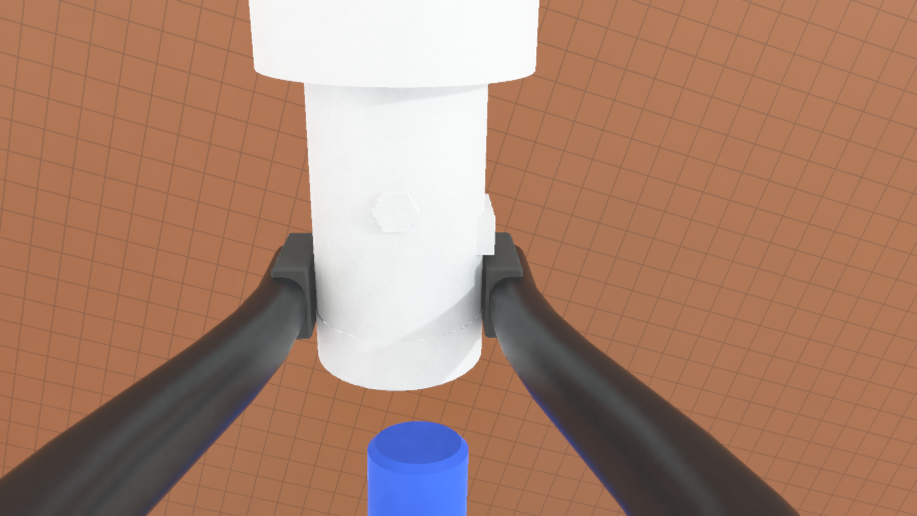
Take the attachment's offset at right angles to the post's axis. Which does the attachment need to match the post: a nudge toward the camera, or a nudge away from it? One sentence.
It needs a nudge away from the camera.

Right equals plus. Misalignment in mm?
-3.5 mm

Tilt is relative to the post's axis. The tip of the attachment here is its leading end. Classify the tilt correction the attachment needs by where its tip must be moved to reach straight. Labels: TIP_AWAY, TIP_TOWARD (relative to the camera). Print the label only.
TIP_TOWARD

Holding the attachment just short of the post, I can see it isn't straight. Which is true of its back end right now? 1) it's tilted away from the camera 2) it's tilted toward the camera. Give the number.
2

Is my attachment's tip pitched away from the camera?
Yes.
